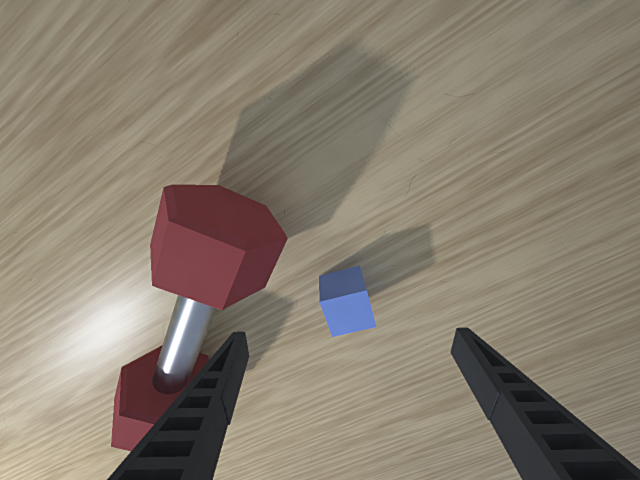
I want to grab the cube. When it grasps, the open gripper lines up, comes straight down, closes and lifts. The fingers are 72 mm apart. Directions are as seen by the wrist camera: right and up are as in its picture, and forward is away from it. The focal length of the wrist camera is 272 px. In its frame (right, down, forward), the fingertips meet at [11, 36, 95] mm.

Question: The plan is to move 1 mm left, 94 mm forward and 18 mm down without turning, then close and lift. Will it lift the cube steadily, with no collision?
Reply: Yes.
